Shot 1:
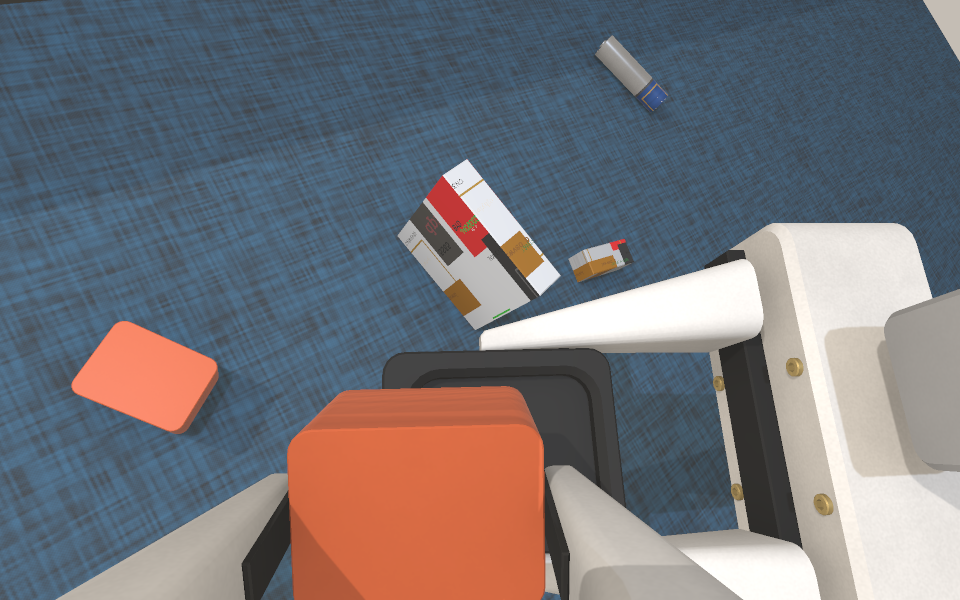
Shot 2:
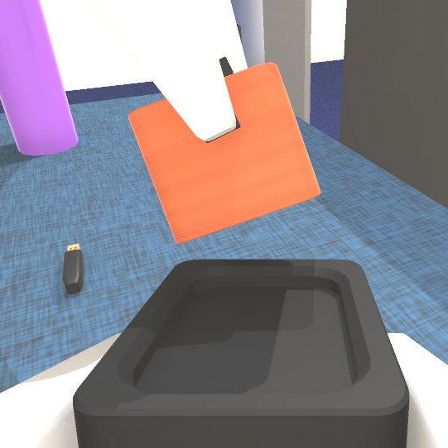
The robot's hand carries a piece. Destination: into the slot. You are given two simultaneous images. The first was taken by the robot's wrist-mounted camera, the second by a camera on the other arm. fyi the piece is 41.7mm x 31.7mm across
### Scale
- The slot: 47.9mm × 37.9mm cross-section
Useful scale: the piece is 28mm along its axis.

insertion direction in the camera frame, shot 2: [0.00, 0.98, 0.21]
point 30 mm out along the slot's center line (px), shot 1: (536, 449)
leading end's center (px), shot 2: (258, 208)

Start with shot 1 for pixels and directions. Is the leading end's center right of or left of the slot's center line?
left

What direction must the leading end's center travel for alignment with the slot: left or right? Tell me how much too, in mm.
20.5 mm right

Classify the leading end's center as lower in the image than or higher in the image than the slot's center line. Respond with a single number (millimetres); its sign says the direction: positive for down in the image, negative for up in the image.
2.1

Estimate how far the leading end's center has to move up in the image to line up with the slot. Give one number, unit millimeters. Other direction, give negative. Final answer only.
2.1
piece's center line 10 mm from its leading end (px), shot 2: (244, 170)
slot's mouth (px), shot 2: (256, 311)
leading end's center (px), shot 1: (430, 459)
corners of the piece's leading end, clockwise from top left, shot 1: (330, 390), (524, 385), (526, 527), (336, 533)
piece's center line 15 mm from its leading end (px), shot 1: (424, 489)
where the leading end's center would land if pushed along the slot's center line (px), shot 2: (259, 273)
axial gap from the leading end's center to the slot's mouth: 17.0 mm
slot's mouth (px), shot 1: (508, 449)

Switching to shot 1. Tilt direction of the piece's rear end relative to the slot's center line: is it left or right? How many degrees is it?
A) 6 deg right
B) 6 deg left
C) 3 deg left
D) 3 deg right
B

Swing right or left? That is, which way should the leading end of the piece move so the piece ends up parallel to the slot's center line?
left
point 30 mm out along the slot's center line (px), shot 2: (252, 168)
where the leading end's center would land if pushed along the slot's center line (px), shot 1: (427, 458)

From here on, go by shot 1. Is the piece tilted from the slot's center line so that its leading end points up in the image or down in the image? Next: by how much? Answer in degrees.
19 deg up

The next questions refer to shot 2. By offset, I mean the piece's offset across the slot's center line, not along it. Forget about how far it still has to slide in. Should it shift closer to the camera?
Yes
